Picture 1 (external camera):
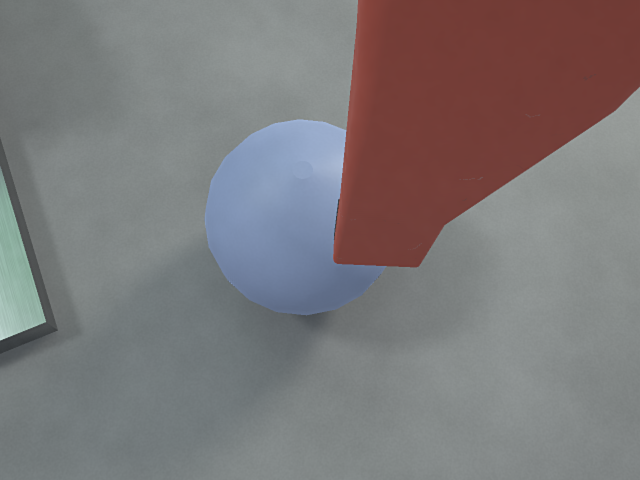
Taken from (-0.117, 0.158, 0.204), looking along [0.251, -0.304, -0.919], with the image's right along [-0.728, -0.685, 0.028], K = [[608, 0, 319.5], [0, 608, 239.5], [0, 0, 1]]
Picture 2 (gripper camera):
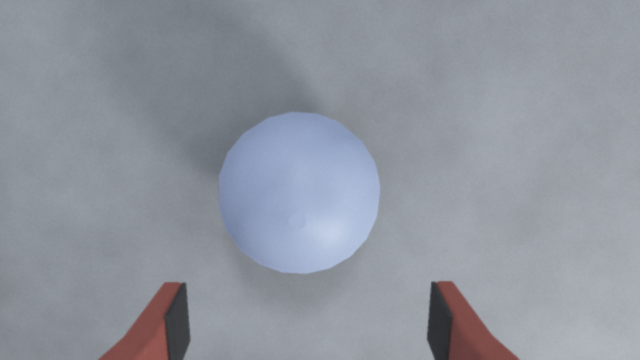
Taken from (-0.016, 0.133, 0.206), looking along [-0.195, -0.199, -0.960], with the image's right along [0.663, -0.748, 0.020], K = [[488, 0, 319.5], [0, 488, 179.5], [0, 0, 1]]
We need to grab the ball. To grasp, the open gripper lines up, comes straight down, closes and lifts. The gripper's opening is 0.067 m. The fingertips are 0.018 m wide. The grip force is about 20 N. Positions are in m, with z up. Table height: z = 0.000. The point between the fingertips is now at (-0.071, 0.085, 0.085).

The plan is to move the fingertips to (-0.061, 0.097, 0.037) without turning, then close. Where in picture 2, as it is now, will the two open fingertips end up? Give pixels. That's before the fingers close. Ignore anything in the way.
(210, 202) and (394, 202)

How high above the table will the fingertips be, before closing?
0.037 m

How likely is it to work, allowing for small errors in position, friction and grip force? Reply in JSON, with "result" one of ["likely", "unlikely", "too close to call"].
{"result": "likely"}

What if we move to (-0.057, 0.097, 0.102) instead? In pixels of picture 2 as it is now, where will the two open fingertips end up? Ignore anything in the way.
(166, 281) and (450, 280)

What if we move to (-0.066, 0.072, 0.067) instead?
(247, 292) and (456, 291)
